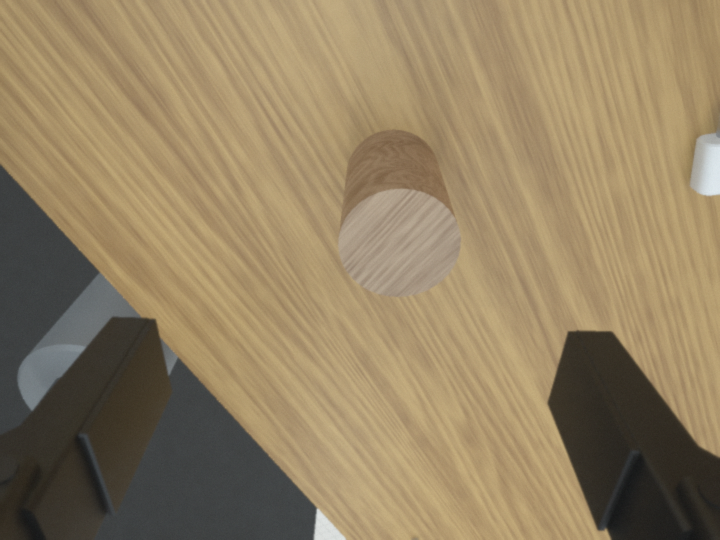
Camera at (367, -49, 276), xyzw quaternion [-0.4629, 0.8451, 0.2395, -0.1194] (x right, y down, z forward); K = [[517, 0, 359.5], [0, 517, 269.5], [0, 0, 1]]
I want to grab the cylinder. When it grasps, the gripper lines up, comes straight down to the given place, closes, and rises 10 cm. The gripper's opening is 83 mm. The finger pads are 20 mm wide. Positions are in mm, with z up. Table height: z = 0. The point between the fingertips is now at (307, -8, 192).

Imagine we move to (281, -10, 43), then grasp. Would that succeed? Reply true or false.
true
